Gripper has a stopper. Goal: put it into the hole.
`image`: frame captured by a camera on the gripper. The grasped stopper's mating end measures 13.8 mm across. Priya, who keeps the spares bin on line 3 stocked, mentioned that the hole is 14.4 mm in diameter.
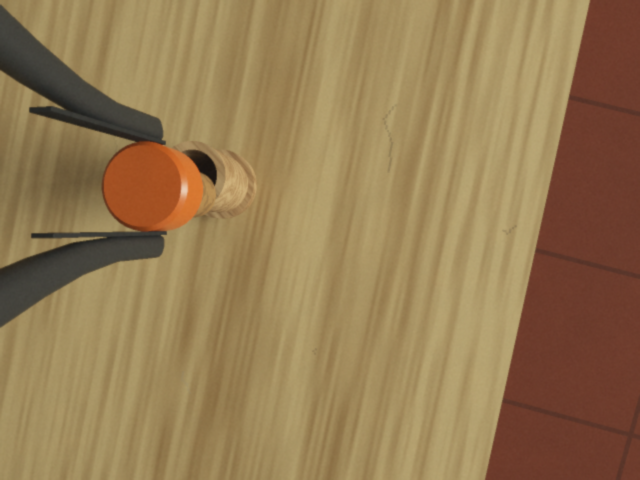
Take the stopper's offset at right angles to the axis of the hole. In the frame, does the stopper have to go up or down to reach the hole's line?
It has to go up in the frame.
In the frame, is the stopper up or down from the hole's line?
It's down from the line in the frame.
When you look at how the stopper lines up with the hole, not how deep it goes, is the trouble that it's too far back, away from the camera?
No
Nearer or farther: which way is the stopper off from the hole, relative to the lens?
Nearer
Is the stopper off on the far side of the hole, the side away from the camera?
No
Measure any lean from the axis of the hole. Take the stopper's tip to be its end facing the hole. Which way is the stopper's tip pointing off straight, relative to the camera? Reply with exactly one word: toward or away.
toward
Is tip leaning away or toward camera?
toward
